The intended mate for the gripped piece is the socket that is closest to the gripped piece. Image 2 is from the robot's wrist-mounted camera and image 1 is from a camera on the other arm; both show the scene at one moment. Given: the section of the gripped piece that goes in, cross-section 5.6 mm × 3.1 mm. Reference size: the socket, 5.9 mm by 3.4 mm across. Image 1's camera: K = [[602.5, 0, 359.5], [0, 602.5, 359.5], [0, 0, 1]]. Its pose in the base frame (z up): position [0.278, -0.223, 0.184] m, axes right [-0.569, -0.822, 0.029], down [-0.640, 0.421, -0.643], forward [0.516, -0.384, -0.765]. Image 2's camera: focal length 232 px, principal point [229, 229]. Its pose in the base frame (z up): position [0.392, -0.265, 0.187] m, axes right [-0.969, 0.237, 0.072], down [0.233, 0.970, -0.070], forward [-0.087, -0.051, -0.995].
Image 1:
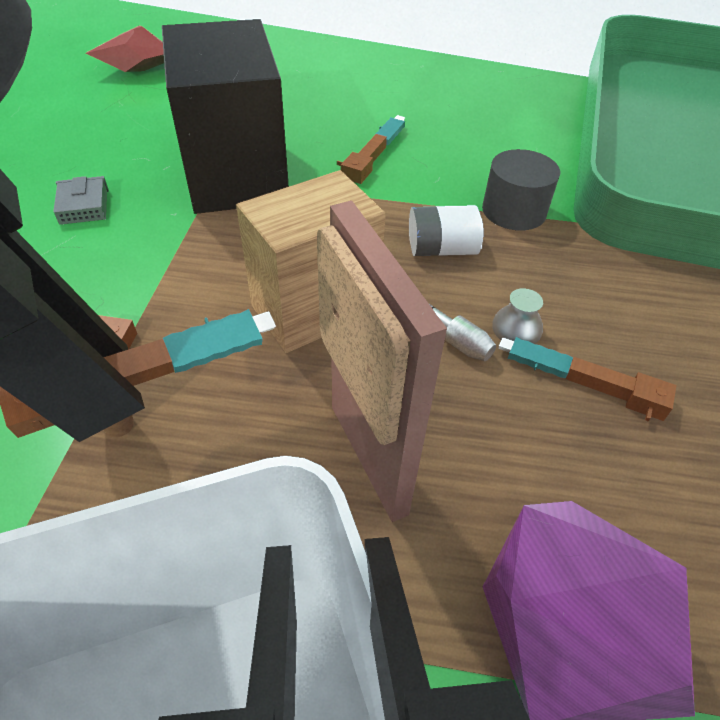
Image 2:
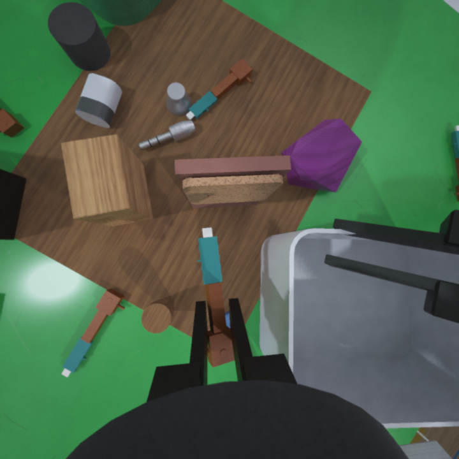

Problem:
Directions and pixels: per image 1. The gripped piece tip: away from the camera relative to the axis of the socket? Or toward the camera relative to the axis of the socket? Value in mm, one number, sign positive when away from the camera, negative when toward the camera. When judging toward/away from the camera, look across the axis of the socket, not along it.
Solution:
2.4
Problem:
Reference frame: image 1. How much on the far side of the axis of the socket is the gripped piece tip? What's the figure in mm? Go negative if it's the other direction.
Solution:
2.4
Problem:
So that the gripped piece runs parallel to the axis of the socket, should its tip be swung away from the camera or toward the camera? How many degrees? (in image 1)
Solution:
toward, 3°
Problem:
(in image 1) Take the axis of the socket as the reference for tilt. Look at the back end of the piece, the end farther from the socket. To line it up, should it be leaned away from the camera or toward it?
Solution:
Away
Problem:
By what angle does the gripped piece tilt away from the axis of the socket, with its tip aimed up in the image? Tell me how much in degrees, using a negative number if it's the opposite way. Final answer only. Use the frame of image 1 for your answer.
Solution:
2
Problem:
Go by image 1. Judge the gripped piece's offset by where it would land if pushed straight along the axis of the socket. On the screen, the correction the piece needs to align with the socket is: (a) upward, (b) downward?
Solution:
(b) downward
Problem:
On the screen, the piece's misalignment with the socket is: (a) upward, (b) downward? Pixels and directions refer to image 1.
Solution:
(a) upward
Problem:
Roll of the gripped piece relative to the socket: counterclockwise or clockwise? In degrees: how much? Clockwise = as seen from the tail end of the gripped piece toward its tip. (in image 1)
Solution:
clockwise, 17°
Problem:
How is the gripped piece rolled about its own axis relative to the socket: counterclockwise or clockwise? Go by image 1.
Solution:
clockwise
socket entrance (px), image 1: [335, 313]
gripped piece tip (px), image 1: [272, 321]
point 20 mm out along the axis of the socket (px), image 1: [272, 332]
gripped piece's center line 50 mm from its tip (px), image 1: [100, 378]
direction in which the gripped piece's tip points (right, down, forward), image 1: [0.88, -0.33, 0.34]
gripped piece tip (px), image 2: [206, 228]
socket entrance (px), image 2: [211, 195]
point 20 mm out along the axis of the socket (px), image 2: [213, 229]
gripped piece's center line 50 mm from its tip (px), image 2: [216, 316]
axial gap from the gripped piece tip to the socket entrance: 18.8 mm
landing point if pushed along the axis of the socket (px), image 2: [204, 196]
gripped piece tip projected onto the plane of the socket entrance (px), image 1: [330, 303]
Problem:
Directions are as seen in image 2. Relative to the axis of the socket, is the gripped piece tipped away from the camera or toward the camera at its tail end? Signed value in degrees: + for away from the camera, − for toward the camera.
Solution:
-1
